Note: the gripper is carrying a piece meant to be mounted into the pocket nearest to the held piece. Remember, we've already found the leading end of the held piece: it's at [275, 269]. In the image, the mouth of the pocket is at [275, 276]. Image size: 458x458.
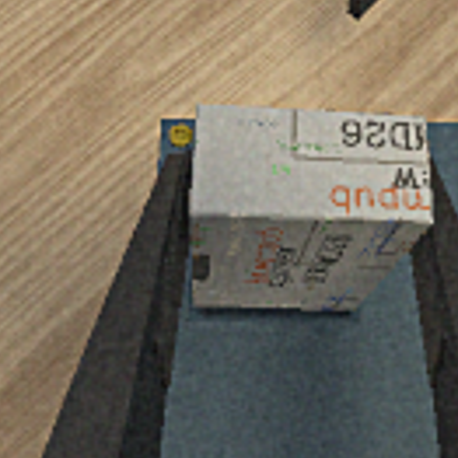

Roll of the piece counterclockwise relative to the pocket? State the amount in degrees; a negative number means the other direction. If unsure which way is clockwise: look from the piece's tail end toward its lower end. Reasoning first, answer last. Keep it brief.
Across its lower end, its midline runs from [197, 266] to [351, 271]
Matched to the pocket, that would run from [197, 266] to [351, 271]
So it's rolled about 0°
Final answer: 0
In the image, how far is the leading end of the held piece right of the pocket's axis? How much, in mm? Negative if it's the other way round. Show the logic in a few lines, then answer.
Lower end at [275, 269], pocket at [275, 276]
Gap along the axis ≈ 12.1 mm
Pushed straight in, it lands at [275, 285]
Its miss has a component of 0.2 px right
Scale that way ≈ 4.33 px/mm
Offset = 0.2 / 4.33 = 0.0 mm
Final answer: 0.0
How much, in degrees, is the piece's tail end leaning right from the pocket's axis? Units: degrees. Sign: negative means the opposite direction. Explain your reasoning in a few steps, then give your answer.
Lower end at [275, 269]
50 mm back along its center line: [304, 187]
If it were straight, that would be at [273, 171]
The difference has a component of 30.8 px right
At about 6.42 px/mm, that's 30.8 / 6.42 = 4.8 mm
Its tail end leans asin(4.8 / 50) = 6° that way, so its lower end points left
Final answer: 6
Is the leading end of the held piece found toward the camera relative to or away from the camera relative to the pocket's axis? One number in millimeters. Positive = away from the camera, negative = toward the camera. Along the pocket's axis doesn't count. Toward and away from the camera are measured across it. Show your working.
Lower end at [275, 269], pocket at [275, 276]
Gap along the axis ≈ 12.1 mm
Pushed straight in, it lands at [275, 285]
Its miss has a component of 9.3 px toward the camera
Scale that way ≈ 4.13 px/mm
Offset = 9.3 / 4.13 = 2.3 mm
Final answer: -2.3
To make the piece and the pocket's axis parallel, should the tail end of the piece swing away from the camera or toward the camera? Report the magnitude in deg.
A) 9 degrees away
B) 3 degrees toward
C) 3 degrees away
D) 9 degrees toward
C
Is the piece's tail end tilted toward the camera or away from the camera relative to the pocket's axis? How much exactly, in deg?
toward, 3 degrees
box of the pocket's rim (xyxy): [196, 238, 352, 314]
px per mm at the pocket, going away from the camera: 4.1
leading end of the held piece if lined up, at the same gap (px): [274, 259]
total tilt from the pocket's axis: 6 degrees
